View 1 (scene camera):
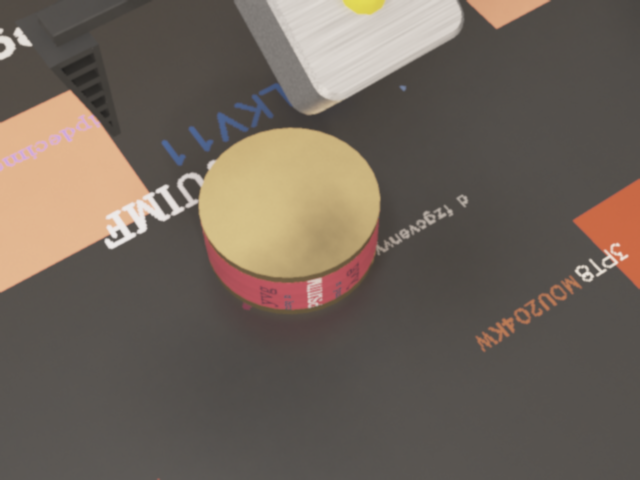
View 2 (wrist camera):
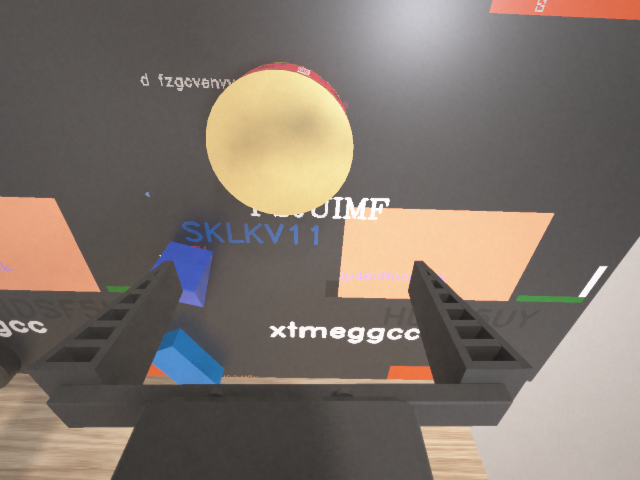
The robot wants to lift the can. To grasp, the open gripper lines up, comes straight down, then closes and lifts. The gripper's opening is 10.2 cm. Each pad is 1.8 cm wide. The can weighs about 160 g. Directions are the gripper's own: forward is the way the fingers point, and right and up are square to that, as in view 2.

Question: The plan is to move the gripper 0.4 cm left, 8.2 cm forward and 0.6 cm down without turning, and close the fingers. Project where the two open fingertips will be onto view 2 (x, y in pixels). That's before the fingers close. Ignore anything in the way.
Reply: [218, 200] and [372, 200]

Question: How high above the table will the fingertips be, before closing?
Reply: 2.8 cm

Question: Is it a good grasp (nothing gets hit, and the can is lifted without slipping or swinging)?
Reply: No
